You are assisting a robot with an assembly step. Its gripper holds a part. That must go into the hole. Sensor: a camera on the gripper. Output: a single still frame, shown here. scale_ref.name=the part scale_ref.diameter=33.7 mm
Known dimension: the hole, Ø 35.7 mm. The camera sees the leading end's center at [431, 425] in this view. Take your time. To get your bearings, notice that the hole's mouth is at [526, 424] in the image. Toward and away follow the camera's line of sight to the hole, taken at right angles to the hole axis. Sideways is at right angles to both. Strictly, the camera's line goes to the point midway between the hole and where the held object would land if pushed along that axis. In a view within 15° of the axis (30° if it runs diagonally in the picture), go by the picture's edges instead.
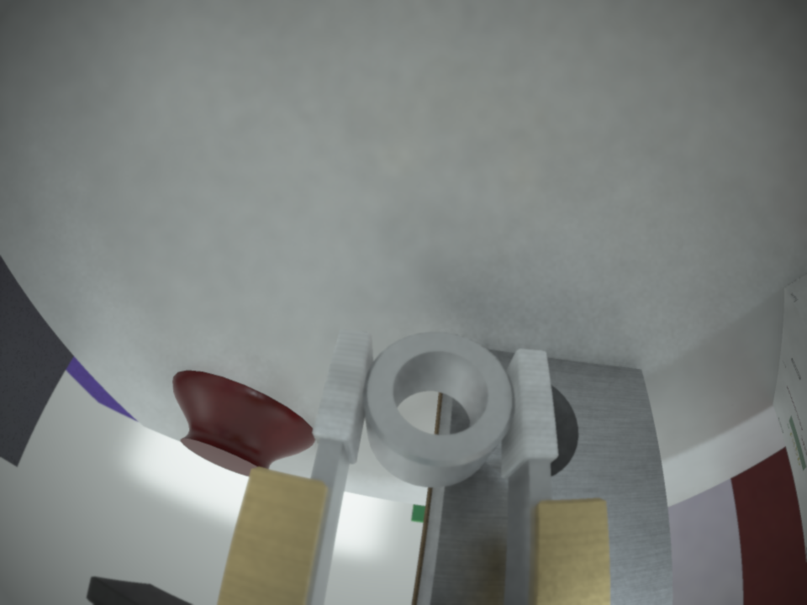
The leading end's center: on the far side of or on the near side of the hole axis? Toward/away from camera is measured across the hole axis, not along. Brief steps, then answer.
Leading end at [431, 425], hole at [526, 424]
Gap along the axis ≈ 6.9 mm
Pushed straight in, it lands at [428, 435]
Its miss has a component of 62.6 px to the near side
Scale that way ≈ 3.11 px/mm
Offset = 62.6 / 3.11 = 20.1 mm
Answer: near side
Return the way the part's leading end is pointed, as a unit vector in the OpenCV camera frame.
[-0.04, 0.67, 0.74]
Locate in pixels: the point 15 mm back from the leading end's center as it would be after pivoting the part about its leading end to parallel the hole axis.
[441, 400]
